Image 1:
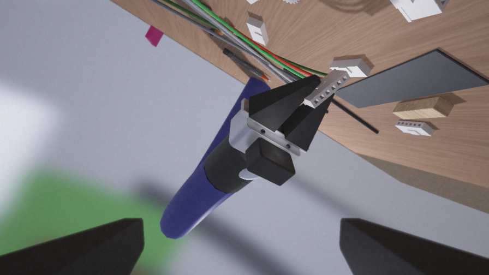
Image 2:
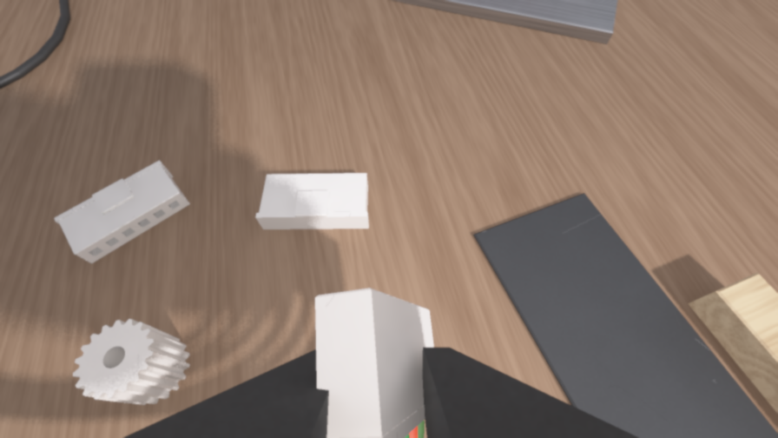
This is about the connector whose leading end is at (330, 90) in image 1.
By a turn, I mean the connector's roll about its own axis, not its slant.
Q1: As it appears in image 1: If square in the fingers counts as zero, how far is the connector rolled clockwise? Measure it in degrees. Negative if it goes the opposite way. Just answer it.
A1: 18
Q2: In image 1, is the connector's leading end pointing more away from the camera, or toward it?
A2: toward
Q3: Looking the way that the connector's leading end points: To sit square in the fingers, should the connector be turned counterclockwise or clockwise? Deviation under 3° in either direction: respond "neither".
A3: clockwise
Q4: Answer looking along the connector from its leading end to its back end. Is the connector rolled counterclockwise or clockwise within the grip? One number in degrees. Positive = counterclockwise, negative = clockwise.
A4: -18
